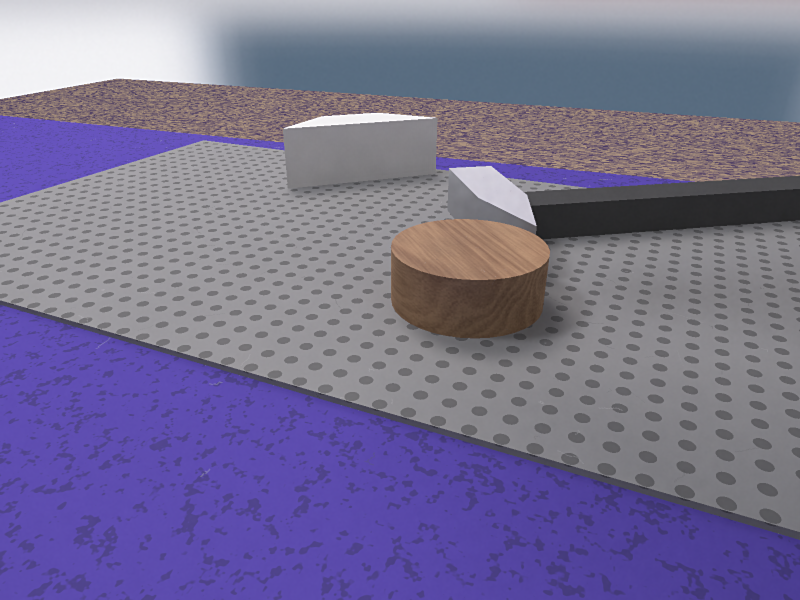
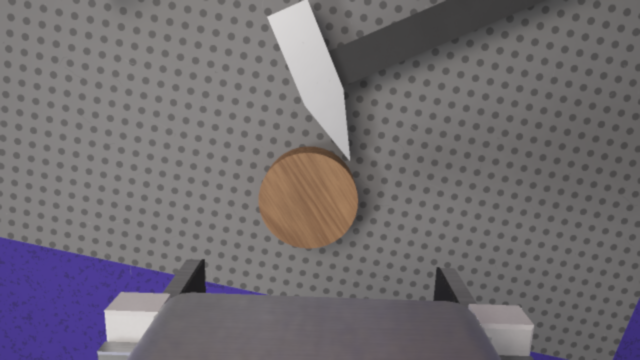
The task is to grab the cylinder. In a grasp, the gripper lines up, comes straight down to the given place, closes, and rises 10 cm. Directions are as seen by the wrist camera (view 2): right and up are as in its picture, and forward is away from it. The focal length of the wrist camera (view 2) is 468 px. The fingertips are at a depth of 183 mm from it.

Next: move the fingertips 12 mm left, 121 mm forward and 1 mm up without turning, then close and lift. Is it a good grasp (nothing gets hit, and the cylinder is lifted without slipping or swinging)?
No

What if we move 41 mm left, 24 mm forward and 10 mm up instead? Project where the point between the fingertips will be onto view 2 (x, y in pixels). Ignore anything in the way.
[226, 253]

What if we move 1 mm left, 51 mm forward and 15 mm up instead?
[318, 235]

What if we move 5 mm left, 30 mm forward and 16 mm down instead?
[308, 308]

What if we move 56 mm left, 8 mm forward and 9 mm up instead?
[180, 263]
